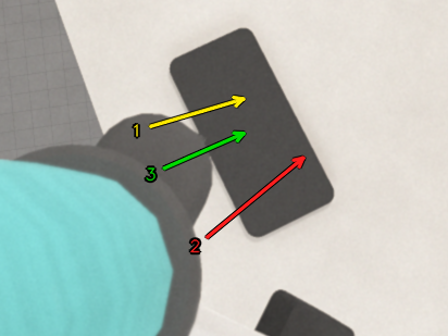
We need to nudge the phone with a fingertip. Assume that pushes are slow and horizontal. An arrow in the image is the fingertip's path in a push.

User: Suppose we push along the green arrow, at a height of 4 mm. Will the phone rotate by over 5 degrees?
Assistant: No

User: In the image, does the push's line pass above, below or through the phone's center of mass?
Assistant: Through it

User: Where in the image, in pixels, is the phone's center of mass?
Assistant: [249, 129]

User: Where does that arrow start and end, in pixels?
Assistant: From [164, 168] to [243, 133]
